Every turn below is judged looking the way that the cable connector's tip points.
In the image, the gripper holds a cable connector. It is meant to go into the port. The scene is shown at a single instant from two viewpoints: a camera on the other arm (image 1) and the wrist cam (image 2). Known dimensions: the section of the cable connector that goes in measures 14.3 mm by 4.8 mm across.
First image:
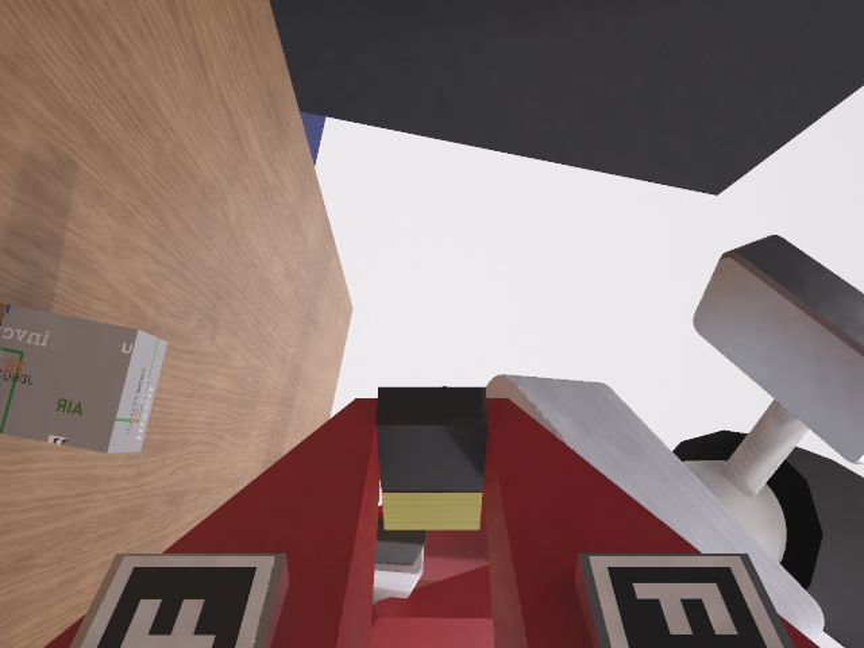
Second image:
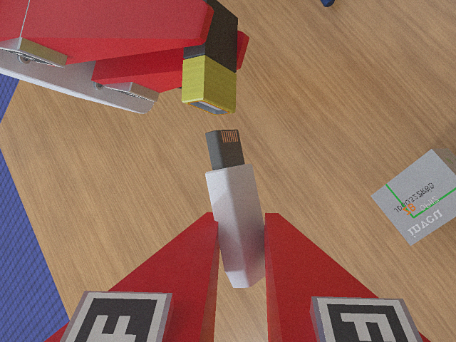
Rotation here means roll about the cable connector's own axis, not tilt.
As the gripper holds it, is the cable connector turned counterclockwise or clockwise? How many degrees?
29° counterclockwise

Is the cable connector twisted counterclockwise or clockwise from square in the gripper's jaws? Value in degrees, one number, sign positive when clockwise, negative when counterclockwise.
-29
